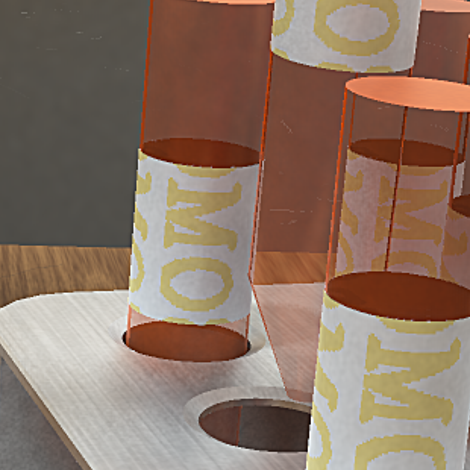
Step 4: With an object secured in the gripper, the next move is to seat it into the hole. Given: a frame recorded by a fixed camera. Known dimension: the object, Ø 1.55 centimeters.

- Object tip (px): (303, 395)
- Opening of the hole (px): (271, 417)
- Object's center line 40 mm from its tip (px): (342, 54)
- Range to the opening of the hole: 20.3 cm
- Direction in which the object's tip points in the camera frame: [-0.12, 0.95, 0.30]
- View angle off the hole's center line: 69 degrees
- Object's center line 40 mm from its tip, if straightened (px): (338, 51)
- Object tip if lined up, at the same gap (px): (273, 397)
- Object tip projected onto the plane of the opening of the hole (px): (301, 415)
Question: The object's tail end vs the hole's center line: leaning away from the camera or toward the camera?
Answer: Toward
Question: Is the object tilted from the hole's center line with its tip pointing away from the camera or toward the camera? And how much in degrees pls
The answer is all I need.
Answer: Away, 2 degrees
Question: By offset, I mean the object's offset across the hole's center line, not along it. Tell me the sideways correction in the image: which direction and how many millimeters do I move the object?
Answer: Left, 3.5 mm
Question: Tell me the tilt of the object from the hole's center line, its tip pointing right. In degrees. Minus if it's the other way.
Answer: -1
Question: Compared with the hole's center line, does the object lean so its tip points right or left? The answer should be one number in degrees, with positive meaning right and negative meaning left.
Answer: -1
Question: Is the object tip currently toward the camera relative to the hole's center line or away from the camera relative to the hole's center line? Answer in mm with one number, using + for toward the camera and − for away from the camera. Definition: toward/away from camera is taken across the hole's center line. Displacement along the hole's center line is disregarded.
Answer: -1.4
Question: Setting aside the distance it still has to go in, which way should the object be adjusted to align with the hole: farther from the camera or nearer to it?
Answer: Nearer
